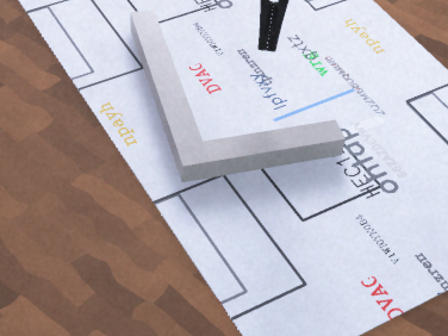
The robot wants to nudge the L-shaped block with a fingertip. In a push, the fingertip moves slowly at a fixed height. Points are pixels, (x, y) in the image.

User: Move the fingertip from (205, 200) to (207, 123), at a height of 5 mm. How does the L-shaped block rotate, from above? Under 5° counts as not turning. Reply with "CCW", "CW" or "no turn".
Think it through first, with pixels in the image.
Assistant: In the image, it goes mostly up.
The center of mass is at (205, 110).
The push's line passes through the center of mass.
Pushing up, through the center of mass, slides it with almost no turn.
Answer: no turn
